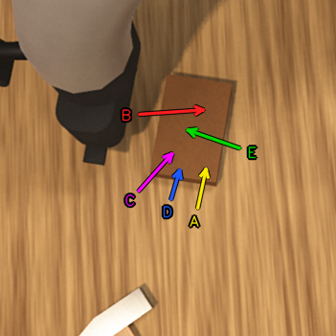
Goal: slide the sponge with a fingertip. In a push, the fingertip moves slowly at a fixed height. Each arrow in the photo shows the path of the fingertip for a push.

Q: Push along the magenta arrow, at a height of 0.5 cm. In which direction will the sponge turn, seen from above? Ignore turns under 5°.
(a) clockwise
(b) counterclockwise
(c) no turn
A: c
